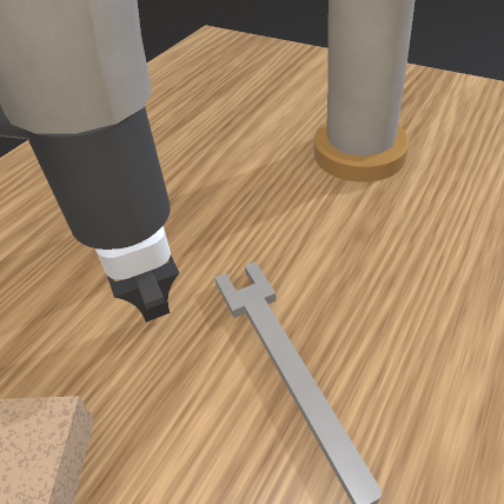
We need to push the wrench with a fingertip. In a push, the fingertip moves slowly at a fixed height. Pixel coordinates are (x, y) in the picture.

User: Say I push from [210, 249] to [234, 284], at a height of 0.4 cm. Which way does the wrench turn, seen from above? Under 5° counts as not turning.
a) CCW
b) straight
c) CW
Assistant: b

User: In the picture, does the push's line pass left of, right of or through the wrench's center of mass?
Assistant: Through it

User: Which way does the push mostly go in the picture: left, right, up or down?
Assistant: down
